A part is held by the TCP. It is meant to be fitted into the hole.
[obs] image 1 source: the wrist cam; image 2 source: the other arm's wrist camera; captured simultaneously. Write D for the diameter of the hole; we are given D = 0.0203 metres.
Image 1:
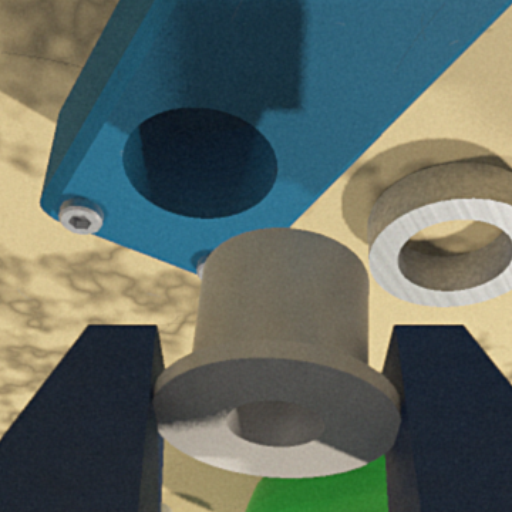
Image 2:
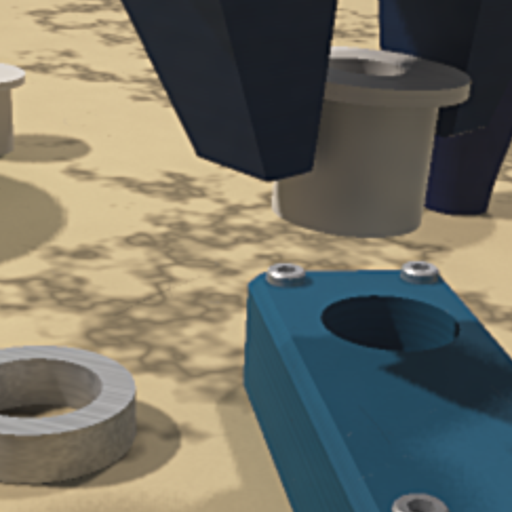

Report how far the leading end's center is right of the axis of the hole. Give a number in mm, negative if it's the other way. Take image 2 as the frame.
-7.4
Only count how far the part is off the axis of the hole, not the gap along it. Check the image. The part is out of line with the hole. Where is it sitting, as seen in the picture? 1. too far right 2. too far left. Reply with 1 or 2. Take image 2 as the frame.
2
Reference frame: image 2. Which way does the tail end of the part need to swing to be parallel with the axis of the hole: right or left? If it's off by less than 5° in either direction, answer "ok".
ok
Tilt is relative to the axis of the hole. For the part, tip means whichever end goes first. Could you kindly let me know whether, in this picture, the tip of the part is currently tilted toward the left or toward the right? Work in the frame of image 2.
The tip is tilted toward the left.
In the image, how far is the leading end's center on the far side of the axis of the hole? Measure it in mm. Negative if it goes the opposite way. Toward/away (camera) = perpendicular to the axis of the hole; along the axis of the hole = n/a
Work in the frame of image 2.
-8.7
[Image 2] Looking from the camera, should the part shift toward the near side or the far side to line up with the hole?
Far side
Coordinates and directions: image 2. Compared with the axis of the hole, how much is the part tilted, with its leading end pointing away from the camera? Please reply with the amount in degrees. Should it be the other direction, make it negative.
-1
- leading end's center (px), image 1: [285, 283]
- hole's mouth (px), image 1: [200, 167]
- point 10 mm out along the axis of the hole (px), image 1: [194, 226]
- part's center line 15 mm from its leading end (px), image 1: [277, 391]
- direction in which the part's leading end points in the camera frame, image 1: [0.07, -0.85, 0.52]
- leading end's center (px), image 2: [346, 213]
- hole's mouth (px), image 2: [390, 321]
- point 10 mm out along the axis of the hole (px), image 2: [397, 256]
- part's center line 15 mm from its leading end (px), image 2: [360, 99]
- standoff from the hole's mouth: 18.5 mm
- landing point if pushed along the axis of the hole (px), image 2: [335, 341]
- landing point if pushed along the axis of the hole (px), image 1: [287, 168]
